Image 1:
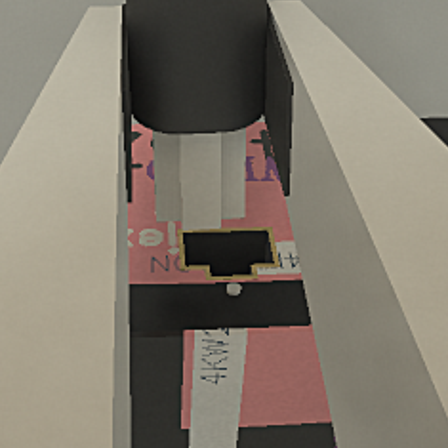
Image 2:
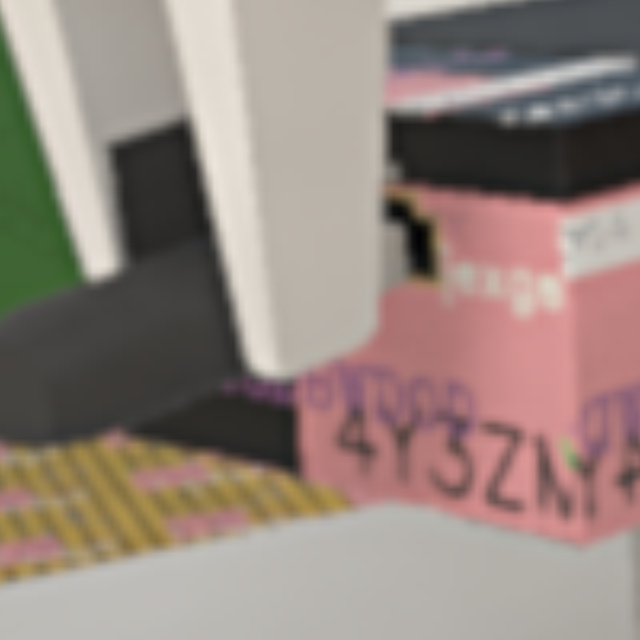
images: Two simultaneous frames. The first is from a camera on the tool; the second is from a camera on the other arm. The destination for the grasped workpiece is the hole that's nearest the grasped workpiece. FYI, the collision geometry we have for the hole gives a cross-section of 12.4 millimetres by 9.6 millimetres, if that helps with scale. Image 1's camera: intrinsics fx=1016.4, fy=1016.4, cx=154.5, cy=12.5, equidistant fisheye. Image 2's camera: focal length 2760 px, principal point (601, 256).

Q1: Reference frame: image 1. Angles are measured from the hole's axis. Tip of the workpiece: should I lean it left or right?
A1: Left.
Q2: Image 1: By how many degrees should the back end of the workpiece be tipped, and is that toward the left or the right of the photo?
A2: 3°, toward the right.
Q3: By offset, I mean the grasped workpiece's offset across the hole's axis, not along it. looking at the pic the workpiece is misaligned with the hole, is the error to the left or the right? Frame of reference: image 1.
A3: to the left
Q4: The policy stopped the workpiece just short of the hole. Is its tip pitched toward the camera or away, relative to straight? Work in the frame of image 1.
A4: Its tip is pitched toward the camera.
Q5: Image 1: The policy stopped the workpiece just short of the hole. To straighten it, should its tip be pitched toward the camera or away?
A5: Its tip should be pitched away from the camera.
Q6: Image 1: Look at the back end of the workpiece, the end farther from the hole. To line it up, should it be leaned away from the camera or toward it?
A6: Toward it
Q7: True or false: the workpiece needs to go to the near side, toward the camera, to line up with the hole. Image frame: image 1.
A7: False
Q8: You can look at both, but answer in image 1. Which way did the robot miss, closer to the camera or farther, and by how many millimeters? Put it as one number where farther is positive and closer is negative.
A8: -2.4 mm
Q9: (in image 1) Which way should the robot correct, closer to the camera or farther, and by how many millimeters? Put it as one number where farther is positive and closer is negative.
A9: +2.4 mm
